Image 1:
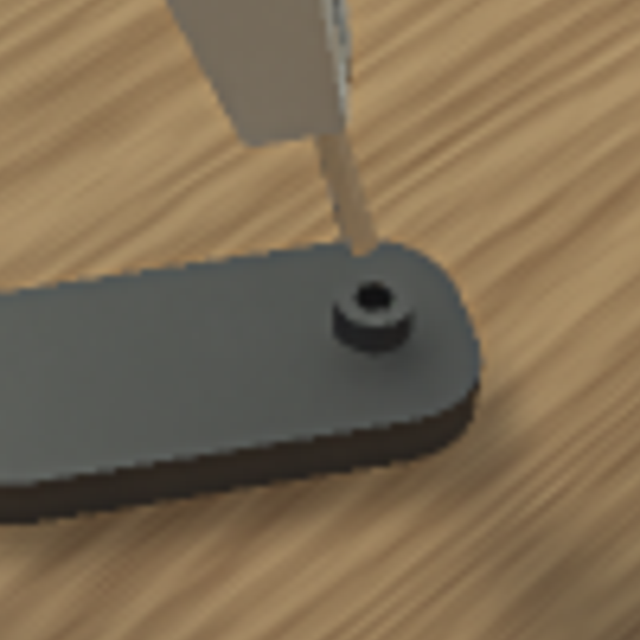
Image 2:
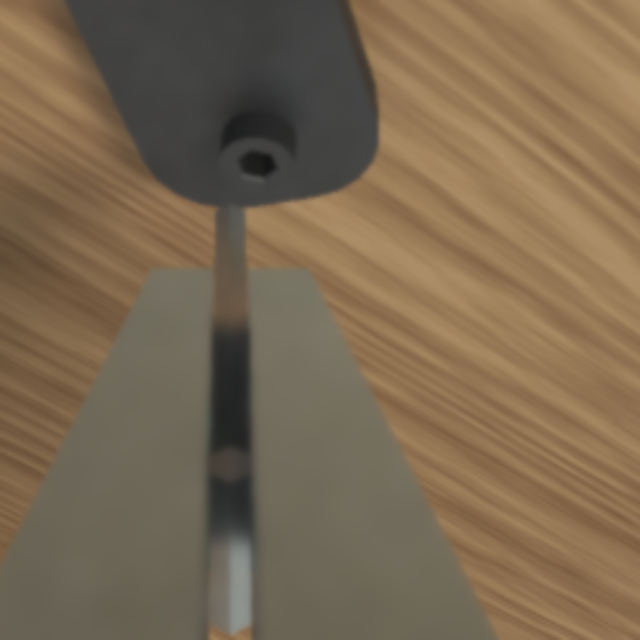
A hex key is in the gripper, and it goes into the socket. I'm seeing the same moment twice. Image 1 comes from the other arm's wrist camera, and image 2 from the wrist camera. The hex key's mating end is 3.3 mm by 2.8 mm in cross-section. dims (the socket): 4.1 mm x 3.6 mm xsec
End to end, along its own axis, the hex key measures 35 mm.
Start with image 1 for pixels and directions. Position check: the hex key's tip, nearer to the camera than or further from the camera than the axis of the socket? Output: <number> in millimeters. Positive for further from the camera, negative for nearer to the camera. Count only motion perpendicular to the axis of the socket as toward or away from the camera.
-2.0
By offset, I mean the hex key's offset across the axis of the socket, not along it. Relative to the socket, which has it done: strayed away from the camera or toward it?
toward
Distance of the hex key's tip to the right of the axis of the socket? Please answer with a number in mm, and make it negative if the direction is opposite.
-1.5
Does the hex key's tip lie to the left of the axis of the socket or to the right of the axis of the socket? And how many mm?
Left, 1.5 mm
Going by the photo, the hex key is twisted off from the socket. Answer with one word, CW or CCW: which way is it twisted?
CW
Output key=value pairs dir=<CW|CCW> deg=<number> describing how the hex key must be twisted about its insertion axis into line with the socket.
dir=CCW deg=17
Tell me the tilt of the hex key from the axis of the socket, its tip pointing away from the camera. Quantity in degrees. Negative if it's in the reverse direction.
-5
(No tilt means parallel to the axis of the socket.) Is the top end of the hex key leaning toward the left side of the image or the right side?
Left side
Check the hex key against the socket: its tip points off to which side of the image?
Right
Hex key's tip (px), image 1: (362, 247)
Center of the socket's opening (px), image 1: (374, 296)
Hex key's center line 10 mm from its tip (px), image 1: (338, 163)
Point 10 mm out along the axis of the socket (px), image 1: (379, 221)
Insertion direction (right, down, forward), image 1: [-0.01, 0.68, 0.74]
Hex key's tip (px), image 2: (230, 217)
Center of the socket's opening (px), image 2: (256, 165)
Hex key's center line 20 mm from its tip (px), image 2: (230, 355)
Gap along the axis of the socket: 8.4 mm
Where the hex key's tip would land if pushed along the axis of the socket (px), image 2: (237, 154)
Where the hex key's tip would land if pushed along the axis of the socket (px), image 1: (357, 310)
